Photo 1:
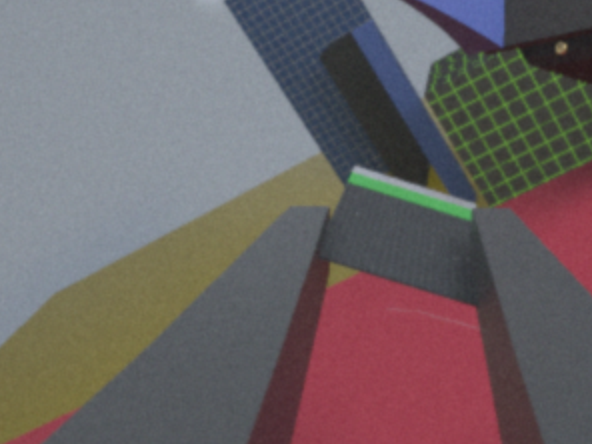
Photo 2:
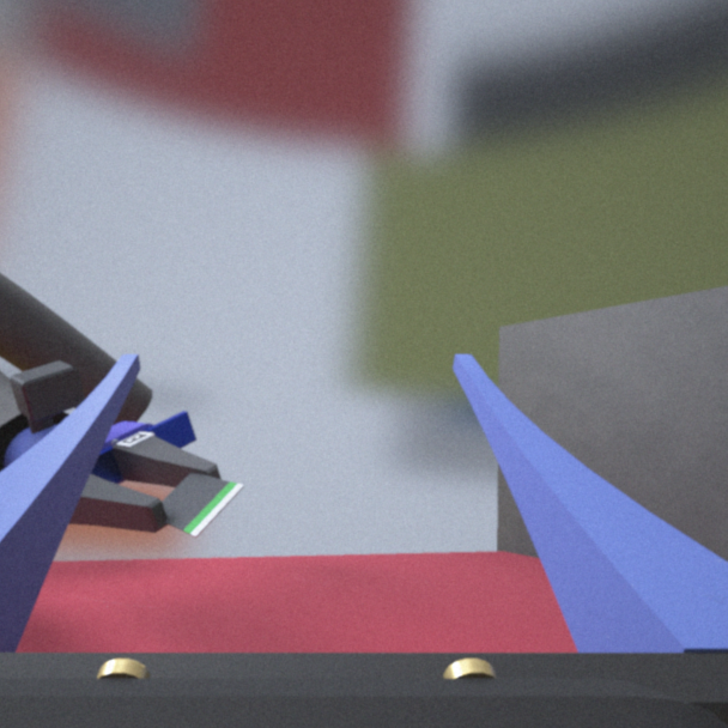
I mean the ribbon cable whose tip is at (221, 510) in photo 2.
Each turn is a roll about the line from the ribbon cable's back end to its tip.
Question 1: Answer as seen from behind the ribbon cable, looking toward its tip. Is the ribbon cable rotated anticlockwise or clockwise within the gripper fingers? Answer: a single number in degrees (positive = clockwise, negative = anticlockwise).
16.2
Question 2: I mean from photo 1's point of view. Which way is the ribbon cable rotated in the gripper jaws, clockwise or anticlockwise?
Clockwise
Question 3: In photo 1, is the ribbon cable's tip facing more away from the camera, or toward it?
Away
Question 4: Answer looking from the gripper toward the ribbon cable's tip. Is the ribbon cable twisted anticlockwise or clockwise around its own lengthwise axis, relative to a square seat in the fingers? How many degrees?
16.2° clockwise
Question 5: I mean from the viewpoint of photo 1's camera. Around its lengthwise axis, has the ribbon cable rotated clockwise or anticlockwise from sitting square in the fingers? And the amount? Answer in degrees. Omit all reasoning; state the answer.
16.2° clockwise
